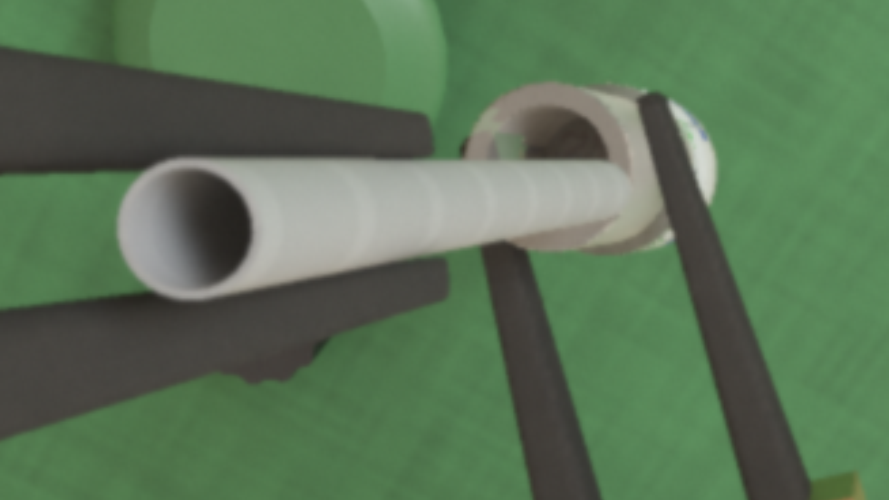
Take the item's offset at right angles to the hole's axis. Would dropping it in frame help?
No

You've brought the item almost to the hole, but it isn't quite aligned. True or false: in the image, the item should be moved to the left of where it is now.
True

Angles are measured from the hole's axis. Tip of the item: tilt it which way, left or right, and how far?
2° to the right
